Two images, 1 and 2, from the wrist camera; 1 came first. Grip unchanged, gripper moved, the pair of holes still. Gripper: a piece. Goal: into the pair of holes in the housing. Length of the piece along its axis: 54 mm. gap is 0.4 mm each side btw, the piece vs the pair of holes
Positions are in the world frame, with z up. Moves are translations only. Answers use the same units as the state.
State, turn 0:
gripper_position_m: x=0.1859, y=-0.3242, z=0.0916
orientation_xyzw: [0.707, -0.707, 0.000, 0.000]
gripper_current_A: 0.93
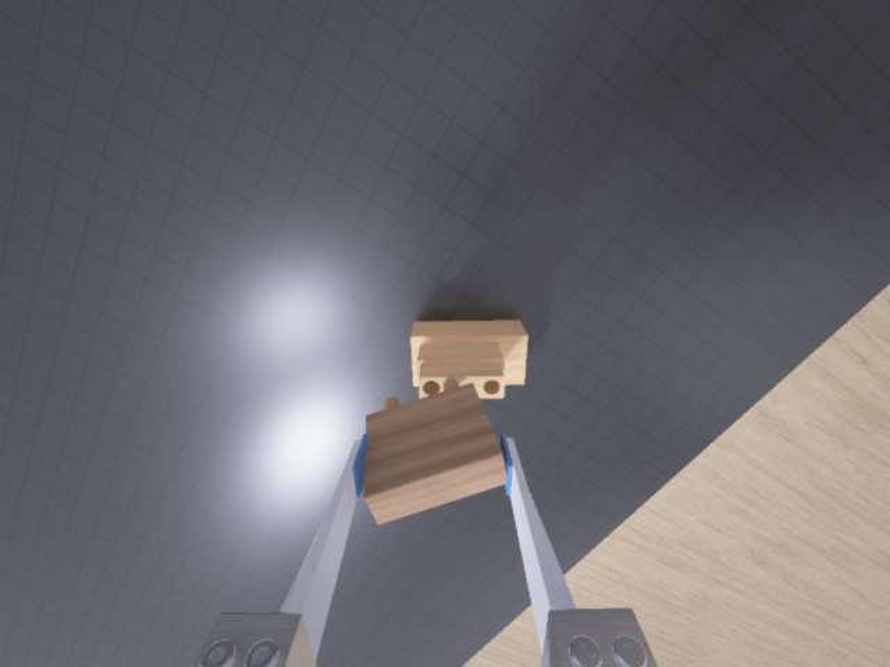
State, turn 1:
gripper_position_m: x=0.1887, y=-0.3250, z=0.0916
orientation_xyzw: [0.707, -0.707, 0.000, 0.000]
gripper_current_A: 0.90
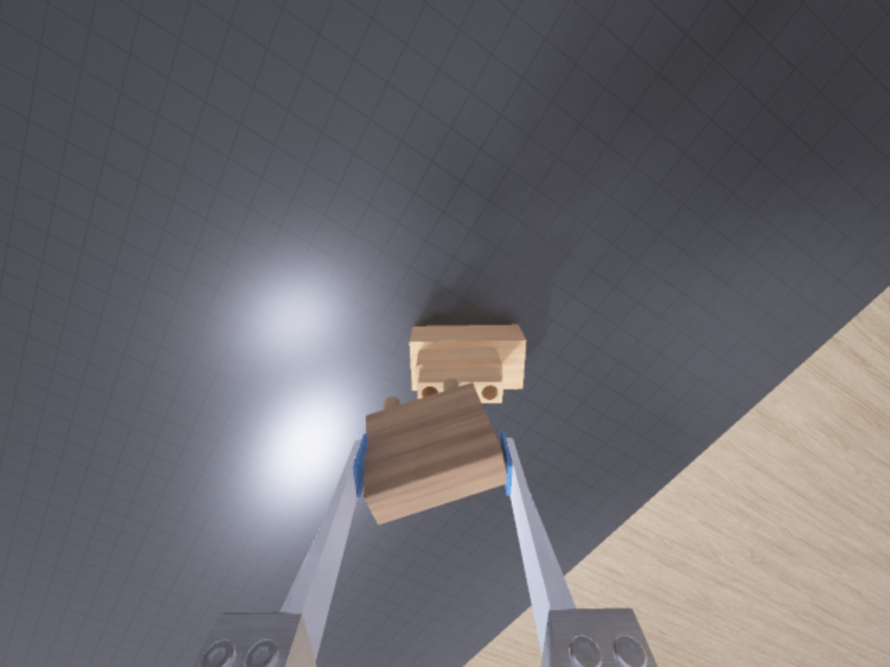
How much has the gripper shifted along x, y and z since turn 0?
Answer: x=0.0028, y=-0.0008, z=0.0000
